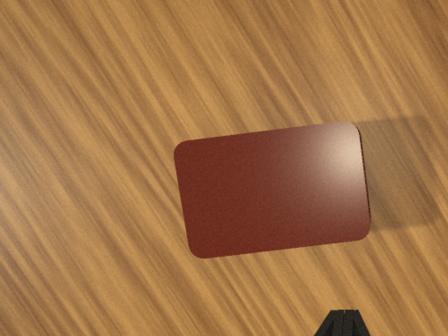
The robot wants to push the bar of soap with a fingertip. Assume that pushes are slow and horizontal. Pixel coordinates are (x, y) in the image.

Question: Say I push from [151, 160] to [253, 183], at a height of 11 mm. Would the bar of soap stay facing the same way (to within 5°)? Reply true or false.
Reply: true
